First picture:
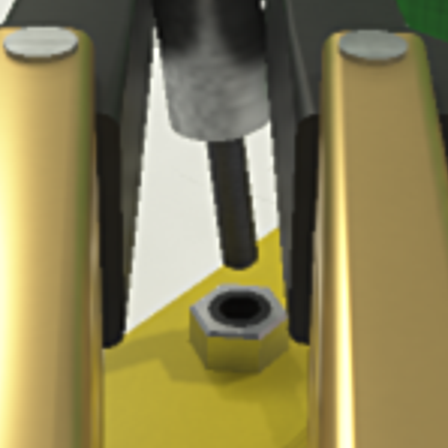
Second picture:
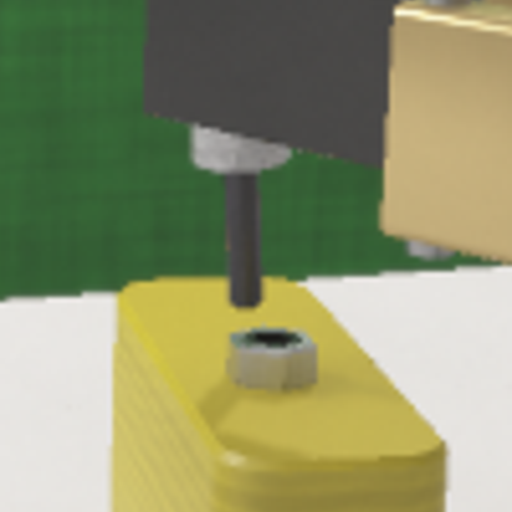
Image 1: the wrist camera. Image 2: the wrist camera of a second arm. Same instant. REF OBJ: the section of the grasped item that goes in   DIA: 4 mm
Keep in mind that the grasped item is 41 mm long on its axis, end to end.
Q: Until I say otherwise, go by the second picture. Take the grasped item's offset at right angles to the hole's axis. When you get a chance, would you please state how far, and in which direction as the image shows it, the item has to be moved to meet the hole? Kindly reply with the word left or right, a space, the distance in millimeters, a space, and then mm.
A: right 3 mm

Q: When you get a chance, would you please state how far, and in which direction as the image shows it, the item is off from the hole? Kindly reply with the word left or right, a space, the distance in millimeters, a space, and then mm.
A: left 3 mm

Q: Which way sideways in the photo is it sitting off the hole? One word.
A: left

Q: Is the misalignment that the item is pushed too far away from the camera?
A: Yes

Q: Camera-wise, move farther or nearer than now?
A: Nearer

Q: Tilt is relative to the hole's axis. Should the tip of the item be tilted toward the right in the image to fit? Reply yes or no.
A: no

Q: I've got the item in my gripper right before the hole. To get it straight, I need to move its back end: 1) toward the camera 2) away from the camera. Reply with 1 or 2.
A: 2

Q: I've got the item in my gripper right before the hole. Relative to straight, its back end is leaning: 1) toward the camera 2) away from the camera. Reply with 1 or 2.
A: 1

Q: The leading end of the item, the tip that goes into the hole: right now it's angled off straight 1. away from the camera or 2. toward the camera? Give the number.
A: 1
